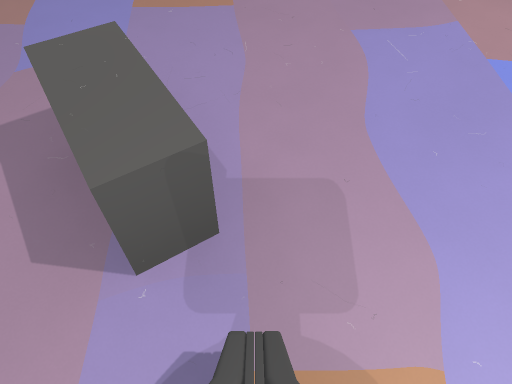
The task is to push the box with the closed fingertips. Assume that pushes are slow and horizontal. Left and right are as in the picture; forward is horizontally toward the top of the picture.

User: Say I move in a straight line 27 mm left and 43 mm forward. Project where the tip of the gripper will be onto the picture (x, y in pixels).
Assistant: [167, 223]

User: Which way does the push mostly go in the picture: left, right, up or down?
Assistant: up

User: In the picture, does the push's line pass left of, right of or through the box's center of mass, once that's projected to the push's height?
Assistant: Through it

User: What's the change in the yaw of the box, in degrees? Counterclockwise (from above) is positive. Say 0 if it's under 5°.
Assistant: 0
